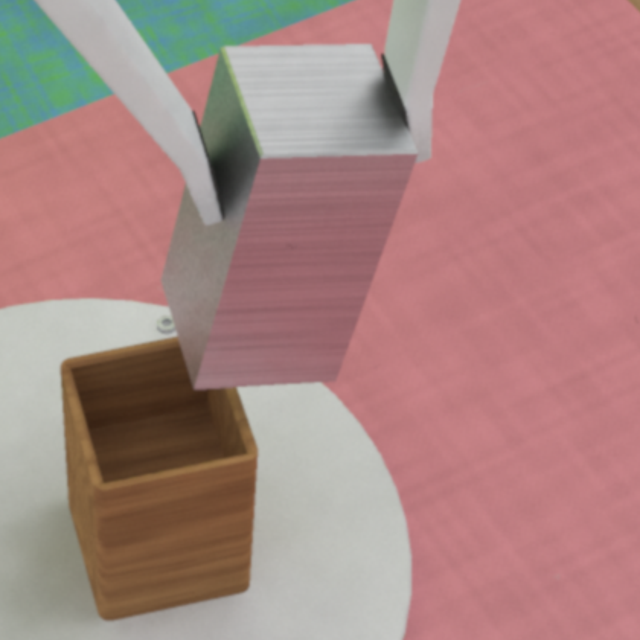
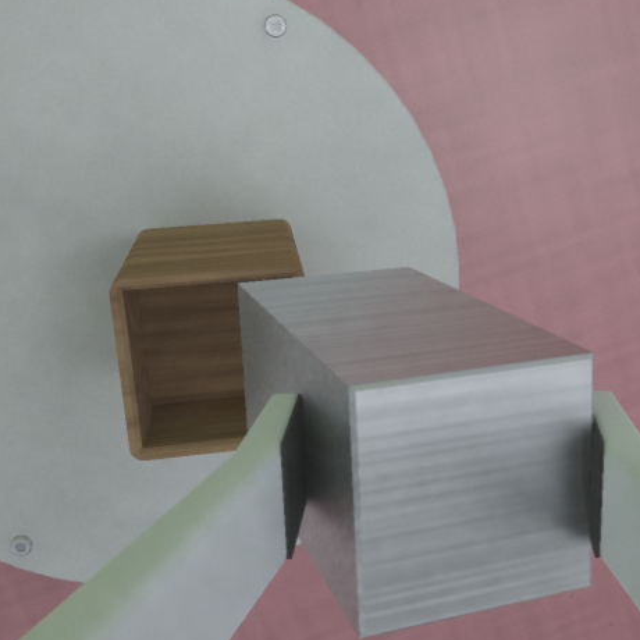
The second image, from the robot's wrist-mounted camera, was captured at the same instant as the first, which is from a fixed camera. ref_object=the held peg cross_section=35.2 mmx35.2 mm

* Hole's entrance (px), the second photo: (216,364)
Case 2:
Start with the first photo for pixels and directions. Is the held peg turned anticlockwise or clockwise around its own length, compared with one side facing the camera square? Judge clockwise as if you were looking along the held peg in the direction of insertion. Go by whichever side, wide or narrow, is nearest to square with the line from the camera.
Anticlockwise
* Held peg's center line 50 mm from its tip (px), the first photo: (292,182)
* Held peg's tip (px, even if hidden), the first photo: (246,332)
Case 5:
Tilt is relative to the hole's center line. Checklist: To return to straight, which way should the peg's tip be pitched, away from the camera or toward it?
The tip should be pitched 5° away from the camera.
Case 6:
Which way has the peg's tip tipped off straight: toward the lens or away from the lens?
Toward the lens, by 5°.
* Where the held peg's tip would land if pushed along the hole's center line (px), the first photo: (244,376)
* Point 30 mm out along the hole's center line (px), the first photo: (157,331)
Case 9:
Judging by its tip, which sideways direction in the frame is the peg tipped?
Left
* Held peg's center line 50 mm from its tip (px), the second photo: (414,436)
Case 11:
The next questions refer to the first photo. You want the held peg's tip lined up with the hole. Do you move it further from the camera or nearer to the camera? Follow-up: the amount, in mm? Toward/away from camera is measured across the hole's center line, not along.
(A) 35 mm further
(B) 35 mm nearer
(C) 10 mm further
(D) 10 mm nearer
D
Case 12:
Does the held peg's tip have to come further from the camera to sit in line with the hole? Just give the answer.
No
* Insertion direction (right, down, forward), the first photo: [0.04, 0.61, 0.79]
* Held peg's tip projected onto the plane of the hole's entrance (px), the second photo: (322,335)
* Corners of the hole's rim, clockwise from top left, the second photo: (121,291), (293,277), (305,431), (142,449)
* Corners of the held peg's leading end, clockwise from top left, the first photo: (163,284), (294,278), (331,381), (195,389)
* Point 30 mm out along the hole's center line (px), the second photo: (213,412)
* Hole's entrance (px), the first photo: (157,407)
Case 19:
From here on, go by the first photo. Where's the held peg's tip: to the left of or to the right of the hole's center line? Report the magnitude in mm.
Right, 21 mm
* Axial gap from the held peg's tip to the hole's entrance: 17 mm
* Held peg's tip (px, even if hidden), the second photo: (328,359)
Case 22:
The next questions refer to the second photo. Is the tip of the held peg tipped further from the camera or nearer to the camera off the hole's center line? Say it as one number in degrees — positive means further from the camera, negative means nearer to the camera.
2
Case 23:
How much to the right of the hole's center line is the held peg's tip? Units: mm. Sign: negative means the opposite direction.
23
